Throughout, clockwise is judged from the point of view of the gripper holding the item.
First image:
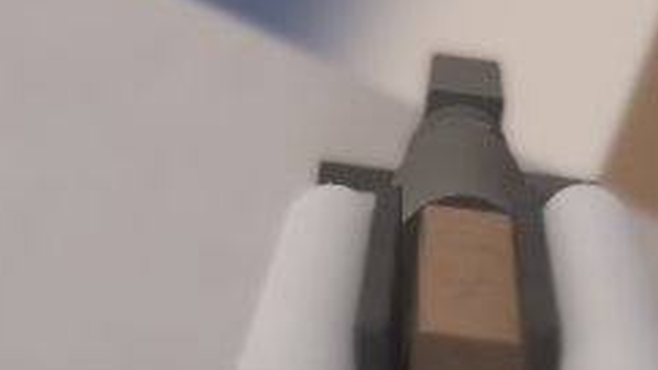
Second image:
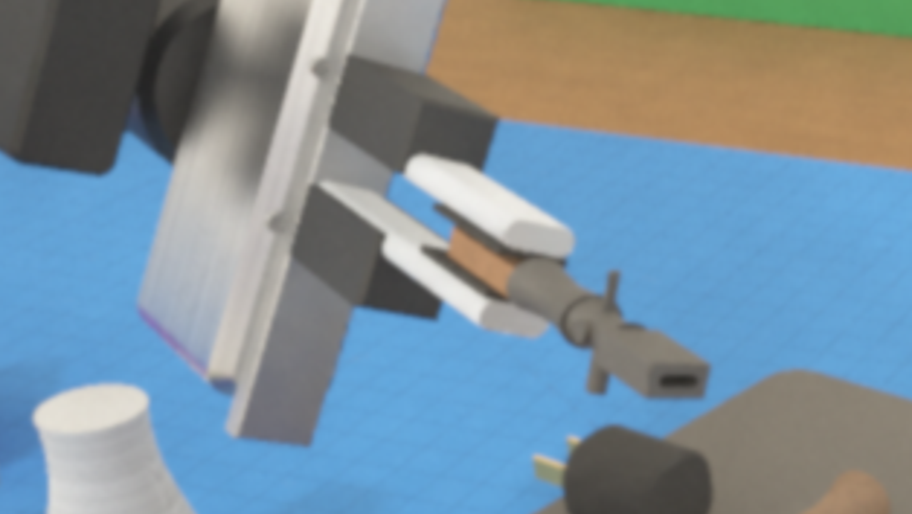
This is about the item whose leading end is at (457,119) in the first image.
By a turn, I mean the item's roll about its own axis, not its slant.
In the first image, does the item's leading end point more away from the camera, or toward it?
Away
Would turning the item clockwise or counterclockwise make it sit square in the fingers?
Counterclockwise
